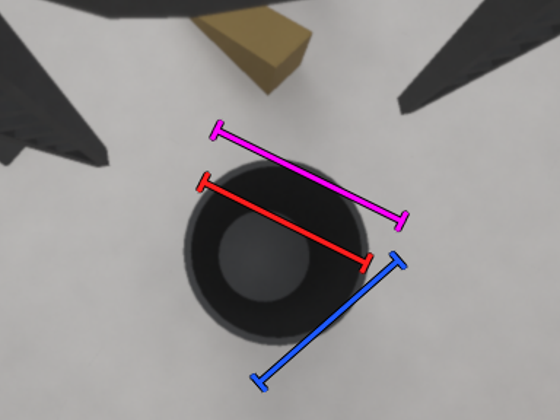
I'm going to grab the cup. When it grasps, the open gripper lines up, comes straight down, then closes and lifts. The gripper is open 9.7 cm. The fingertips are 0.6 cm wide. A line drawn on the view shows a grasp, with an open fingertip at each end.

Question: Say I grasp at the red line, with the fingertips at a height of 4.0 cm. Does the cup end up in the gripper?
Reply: Yes.
